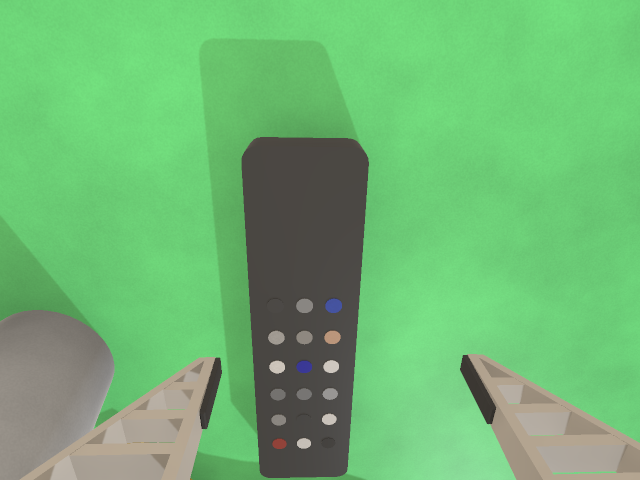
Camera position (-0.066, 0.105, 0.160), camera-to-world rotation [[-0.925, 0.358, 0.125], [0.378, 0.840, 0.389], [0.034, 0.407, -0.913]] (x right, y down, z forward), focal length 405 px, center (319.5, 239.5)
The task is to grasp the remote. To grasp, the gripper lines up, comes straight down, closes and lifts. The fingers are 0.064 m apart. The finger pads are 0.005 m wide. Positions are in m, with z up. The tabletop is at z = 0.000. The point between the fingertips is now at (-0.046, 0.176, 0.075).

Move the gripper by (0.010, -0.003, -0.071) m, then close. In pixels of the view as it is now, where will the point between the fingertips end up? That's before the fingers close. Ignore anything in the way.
(304, 250)

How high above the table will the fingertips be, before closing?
0.004 m

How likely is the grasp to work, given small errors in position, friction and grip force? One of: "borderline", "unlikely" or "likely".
likely
